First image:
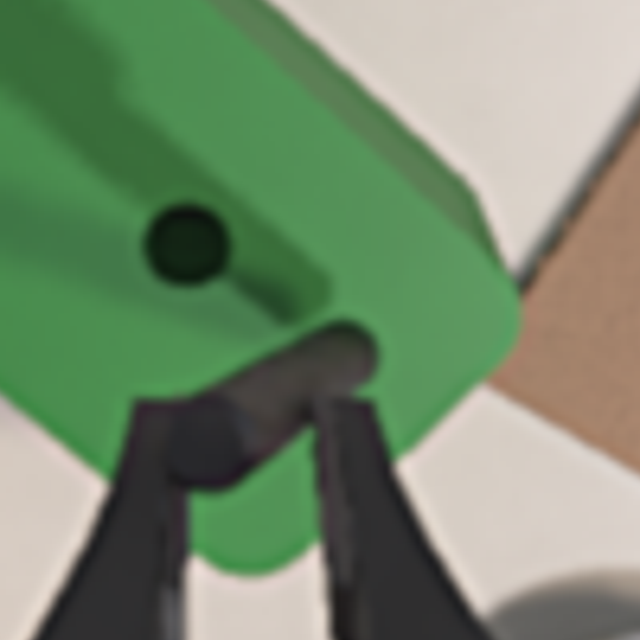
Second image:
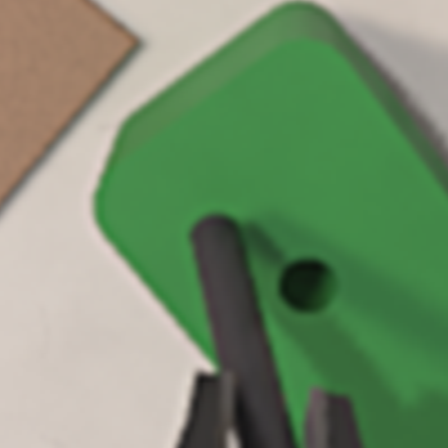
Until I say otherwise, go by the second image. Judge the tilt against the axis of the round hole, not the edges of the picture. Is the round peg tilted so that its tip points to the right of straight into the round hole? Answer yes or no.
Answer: no

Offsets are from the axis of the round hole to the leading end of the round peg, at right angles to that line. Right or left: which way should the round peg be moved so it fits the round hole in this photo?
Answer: right

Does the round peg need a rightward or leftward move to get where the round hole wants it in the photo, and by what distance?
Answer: Rightward, 15.3 mm

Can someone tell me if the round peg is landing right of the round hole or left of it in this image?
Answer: It's landing left of it.

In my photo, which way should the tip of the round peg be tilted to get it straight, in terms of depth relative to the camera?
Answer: Away from the camera

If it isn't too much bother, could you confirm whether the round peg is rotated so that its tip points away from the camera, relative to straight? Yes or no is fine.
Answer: No

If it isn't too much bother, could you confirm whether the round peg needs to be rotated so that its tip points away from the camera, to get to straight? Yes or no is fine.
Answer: Yes

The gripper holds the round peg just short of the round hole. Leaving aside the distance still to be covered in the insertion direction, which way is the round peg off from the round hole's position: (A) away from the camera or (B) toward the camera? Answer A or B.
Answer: B

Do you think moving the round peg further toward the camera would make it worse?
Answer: Yes

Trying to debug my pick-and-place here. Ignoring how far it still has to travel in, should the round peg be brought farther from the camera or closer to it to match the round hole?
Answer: Farther
